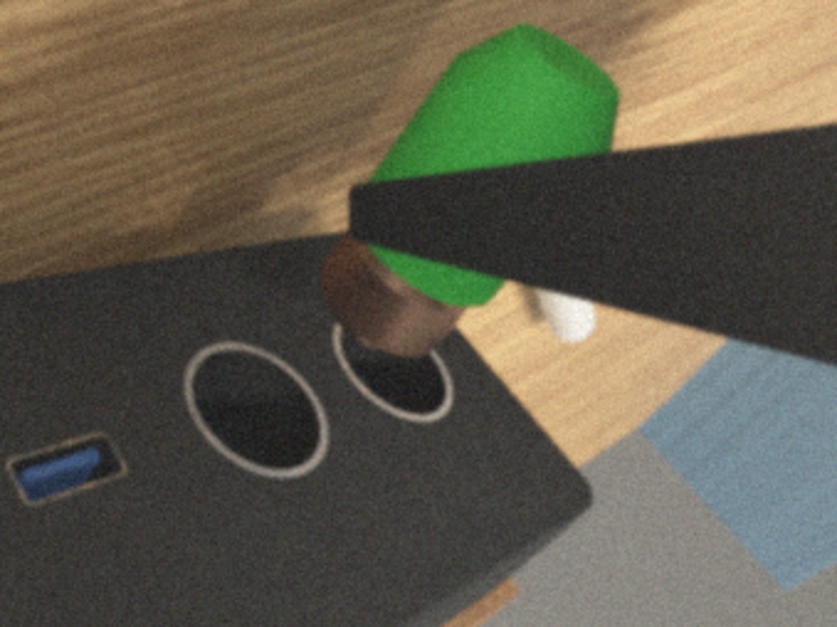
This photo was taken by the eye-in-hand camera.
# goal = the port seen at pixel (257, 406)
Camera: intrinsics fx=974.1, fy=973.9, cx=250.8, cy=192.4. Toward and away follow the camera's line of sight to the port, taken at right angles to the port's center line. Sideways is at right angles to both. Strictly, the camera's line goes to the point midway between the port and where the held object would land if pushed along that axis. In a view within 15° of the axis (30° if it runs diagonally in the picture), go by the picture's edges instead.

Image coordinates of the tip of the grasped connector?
(368, 317)

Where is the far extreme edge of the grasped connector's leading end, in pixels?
(383, 298)

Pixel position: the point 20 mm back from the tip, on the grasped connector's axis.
(450, 212)

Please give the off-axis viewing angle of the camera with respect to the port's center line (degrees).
48°

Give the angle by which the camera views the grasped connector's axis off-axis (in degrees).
59°

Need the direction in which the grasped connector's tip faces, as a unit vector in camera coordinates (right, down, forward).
[-0.46, 0.74, 0.49]

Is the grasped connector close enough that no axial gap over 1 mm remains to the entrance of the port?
no

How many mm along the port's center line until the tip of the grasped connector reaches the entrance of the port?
12 mm

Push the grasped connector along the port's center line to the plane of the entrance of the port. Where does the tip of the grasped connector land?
(325, 371)

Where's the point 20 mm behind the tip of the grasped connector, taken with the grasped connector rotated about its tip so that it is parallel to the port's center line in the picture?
(450, 216)

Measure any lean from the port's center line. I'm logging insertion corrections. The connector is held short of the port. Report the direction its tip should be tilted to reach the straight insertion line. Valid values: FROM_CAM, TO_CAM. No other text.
FROM_CAM

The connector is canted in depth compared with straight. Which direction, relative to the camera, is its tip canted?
Toward the camera

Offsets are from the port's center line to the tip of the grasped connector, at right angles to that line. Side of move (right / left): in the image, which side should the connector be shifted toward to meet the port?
Left

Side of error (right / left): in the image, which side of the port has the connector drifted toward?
Right

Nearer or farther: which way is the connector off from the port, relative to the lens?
Farther

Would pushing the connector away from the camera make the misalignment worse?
Yes
